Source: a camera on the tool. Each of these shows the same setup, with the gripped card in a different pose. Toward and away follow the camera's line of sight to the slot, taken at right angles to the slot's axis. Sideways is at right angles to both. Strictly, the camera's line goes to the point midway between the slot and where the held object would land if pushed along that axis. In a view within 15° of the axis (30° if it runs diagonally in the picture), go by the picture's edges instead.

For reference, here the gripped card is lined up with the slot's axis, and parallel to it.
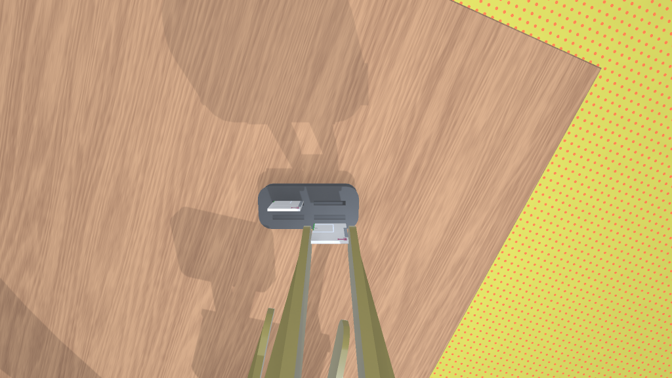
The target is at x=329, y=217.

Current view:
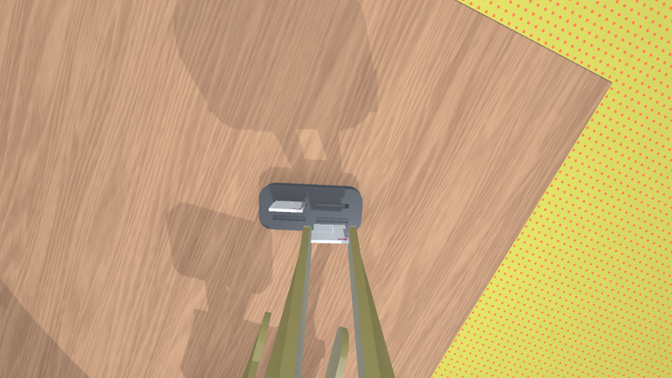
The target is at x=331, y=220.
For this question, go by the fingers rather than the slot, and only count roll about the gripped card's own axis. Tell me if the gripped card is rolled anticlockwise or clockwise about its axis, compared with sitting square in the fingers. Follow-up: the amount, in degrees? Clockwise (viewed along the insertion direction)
2° clockwise
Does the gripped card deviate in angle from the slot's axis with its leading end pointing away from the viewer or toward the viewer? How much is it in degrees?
2° away
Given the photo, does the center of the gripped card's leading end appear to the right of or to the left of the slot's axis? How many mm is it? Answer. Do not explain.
2.4 mm left
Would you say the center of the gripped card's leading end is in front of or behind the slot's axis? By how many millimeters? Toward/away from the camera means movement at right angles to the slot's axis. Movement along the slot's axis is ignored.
0.4 mm behind
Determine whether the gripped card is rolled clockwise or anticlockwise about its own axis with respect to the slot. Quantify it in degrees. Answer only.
1° anticlockwise
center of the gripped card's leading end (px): x=328, y=225
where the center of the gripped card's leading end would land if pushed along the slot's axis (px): x=328, y=220
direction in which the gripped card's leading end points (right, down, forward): [-0.03, -0.16, 0.99]
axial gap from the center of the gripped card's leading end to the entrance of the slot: 12.2 mm

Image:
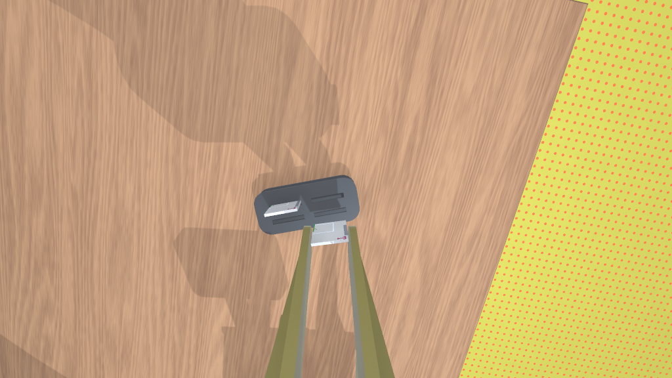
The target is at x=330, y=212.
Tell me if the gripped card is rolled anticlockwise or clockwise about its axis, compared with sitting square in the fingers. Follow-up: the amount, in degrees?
8° anticlockwise
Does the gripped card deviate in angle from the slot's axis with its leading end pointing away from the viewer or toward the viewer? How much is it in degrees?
3° toward
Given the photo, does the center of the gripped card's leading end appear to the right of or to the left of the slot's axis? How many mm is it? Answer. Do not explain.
0.2 mm left
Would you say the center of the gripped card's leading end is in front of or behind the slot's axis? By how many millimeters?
5.1 mm behind
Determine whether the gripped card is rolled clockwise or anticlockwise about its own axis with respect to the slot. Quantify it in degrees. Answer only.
3° clockwise
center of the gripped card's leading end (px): x=330, y=223
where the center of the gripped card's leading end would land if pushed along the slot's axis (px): x=330, y=218
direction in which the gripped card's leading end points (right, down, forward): [0.01, -0.24, 0.97]
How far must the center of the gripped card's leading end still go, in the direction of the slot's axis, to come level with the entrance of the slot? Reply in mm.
Can't tell exactly at this size: probably 5 to 27 mm. A closer look would settle it.

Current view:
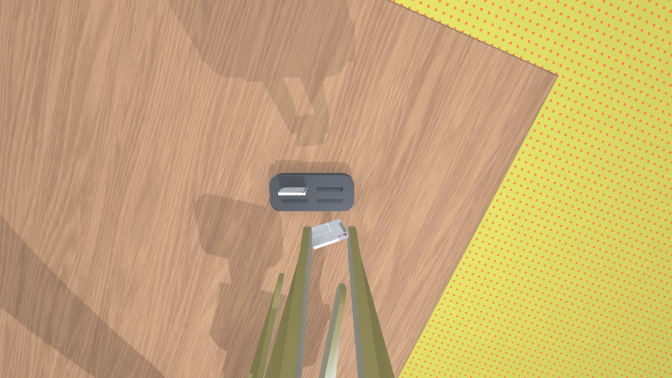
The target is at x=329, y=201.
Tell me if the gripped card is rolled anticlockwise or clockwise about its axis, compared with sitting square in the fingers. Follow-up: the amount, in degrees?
16° anticlockwise
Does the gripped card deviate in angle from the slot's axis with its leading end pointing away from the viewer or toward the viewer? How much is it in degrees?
1° away
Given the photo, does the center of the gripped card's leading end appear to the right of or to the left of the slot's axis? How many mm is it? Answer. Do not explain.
4.1 mm left
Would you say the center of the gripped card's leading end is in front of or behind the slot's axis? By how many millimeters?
2.8 mm behind
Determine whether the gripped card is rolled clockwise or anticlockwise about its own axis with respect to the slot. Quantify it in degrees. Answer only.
16° anticlockwise
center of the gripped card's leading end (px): x=324, y=225
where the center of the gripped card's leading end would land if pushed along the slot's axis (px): x=325, y=204
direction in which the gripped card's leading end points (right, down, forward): [-0.17, -0.19, 0.97]
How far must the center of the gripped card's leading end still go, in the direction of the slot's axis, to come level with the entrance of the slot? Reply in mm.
Can't tell exactly from nearly end-on: probably 50 to 77 mm. A look from the side would help.

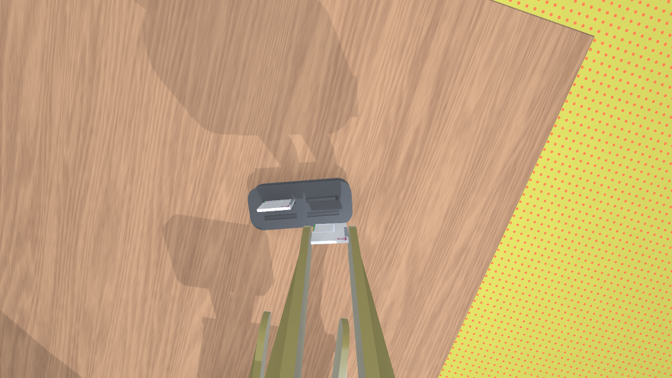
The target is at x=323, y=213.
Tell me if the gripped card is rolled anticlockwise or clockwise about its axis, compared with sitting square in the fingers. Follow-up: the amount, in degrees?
3° anticlockwise
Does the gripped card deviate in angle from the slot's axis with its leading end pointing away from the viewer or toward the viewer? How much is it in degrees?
0°
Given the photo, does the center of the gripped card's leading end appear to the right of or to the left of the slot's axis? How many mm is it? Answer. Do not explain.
6.0 mm right
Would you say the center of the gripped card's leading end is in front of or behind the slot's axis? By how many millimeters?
4.5 mm behind
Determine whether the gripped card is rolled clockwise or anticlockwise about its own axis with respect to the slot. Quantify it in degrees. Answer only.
2° clockwise
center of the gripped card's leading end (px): x=330, y=224
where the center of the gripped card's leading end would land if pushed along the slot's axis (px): x=330, y=219
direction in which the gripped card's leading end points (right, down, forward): [0.02, -0.20, 0.98]
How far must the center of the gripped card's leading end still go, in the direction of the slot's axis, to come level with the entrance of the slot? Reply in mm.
Can't tell exactly at this size: probably 5 to 27 mm. A closer look would settle it.

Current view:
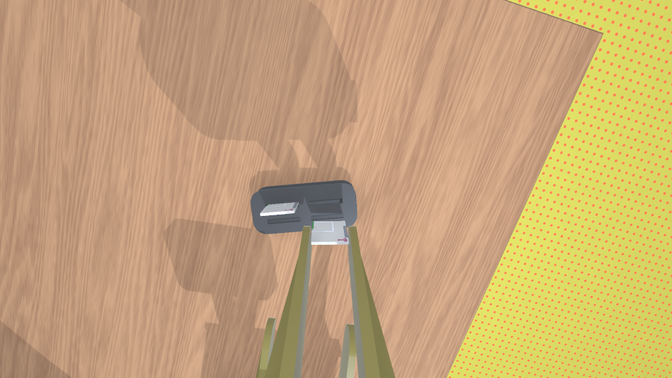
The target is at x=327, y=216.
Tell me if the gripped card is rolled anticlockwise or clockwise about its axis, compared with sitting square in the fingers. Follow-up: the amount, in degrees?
0°
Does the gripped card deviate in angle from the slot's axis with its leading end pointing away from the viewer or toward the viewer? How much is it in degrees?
5° toward
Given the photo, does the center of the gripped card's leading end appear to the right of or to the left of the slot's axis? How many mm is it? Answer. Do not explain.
1.4 mm right
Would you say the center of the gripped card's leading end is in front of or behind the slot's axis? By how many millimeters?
1.6 mm behind
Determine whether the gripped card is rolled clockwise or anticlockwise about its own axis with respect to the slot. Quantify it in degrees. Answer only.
5° clockwise
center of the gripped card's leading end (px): x=328, y=222
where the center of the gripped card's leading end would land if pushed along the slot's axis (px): x=328, y=218
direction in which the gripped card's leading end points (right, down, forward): [-0.02, -0.28, 0.96]
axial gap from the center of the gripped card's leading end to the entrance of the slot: 7.9 mm

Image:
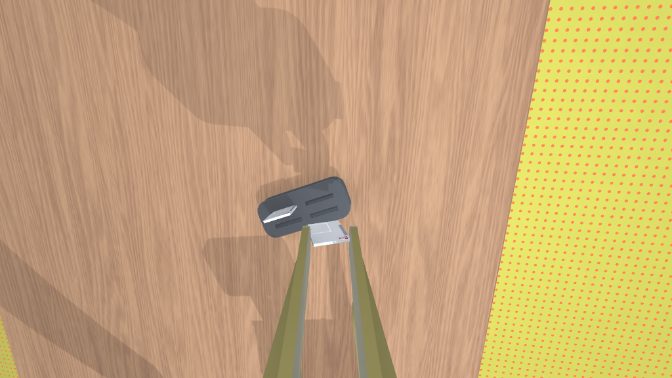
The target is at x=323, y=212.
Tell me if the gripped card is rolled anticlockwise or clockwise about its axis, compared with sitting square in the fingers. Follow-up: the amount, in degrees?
3° anticlockwise
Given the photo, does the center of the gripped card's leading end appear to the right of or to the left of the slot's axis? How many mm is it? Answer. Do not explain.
2.9 mm right
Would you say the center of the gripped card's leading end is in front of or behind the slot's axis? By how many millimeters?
2.9 mm in front
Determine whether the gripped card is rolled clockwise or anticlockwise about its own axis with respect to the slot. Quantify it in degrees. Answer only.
17° clockwise
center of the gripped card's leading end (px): x=322, y=223
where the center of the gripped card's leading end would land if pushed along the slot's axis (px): x=328, y=210
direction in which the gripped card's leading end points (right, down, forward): [-0.21, -0.24, 0.95]
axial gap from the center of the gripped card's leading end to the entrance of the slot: 31.2 mm

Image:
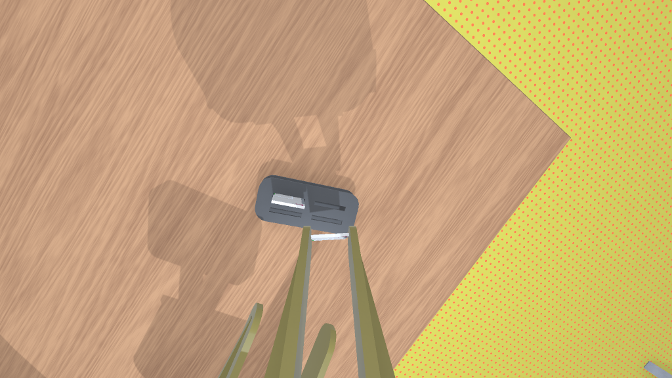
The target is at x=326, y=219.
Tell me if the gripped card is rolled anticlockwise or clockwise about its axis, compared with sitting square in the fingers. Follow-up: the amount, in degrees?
3° anticlockwise
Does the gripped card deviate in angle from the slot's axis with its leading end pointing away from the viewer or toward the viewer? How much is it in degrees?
26° away
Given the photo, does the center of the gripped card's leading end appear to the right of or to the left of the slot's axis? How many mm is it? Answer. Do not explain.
3.5 mm left
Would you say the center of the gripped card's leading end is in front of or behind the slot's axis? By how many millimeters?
6.5 mm behind
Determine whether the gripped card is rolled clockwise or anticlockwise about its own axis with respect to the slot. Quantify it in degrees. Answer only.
14° anticlockwise
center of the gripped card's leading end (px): x=328, y=238
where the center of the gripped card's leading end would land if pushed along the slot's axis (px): x=325, y=228
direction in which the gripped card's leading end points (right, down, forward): [-0.03, 0.25, 0.97]
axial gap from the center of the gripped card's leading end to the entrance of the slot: 21.2 mm
